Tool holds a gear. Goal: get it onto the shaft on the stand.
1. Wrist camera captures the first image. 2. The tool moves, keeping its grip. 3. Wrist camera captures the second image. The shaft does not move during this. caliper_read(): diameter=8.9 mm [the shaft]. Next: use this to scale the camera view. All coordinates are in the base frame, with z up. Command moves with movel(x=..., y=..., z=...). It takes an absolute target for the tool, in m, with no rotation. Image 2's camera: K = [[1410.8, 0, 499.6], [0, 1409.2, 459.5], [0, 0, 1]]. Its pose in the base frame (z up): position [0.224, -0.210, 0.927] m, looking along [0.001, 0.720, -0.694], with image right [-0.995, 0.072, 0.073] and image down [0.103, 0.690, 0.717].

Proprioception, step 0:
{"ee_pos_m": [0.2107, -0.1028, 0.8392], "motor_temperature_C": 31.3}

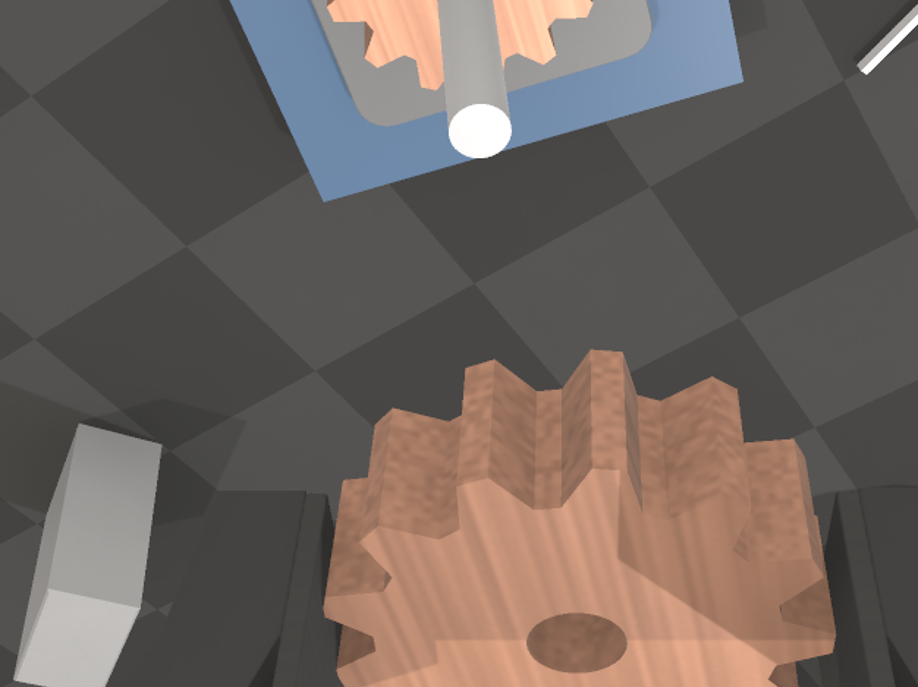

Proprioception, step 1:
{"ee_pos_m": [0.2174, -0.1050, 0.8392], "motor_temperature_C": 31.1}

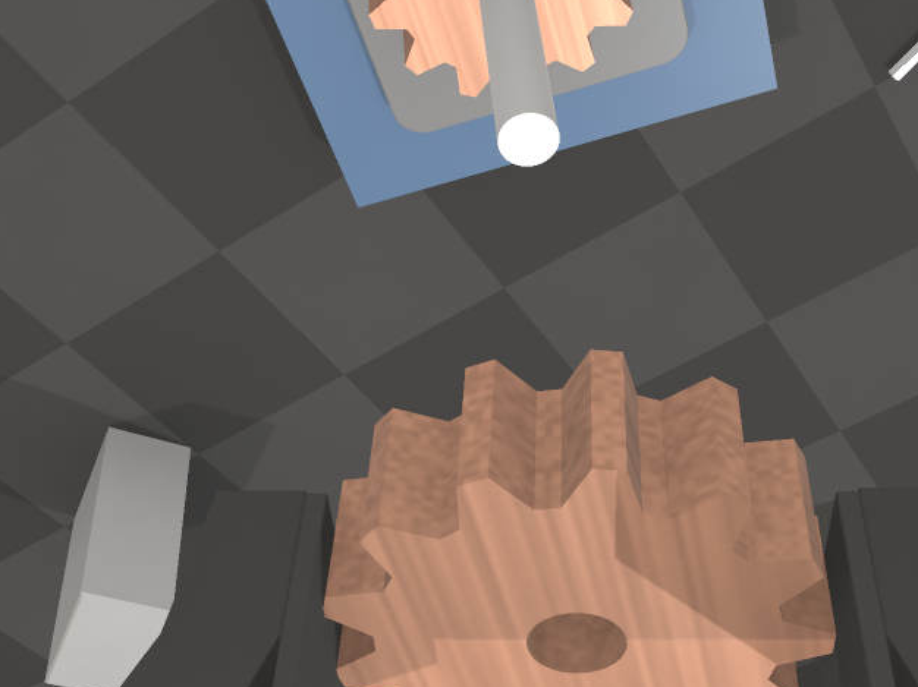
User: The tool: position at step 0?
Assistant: [0.2107, -0.1028, 0.8392]
